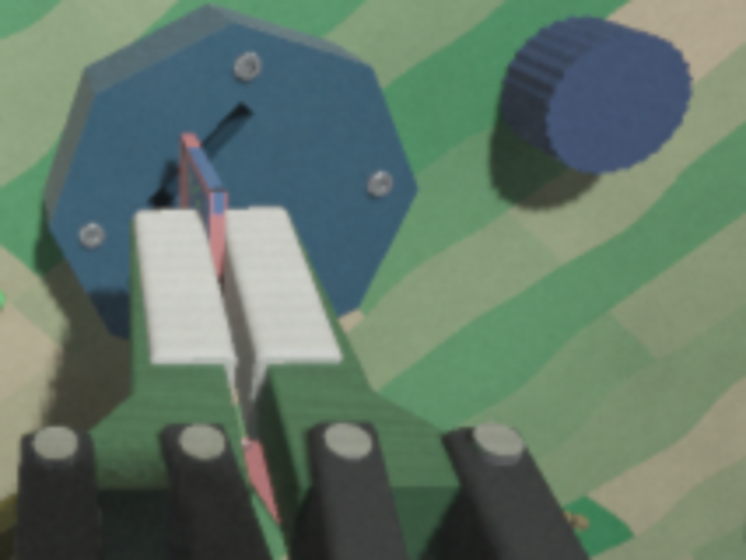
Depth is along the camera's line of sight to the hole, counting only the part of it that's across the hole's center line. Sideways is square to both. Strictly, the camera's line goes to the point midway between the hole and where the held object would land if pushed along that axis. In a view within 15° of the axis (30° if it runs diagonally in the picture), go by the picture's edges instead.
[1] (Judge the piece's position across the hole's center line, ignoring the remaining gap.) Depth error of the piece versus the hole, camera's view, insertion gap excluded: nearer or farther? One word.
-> farther
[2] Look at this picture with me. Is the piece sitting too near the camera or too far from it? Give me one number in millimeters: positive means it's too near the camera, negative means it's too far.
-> -1.7 mm
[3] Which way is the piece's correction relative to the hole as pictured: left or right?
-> Right
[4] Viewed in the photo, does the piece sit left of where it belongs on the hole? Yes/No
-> Yes
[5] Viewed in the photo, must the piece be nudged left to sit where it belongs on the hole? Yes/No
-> No
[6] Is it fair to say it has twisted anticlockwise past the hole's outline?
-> Yes
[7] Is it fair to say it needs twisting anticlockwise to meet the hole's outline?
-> No
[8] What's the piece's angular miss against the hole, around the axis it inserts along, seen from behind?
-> 42 degrees counterclockwise
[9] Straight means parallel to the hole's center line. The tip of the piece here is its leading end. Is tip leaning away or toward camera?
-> away
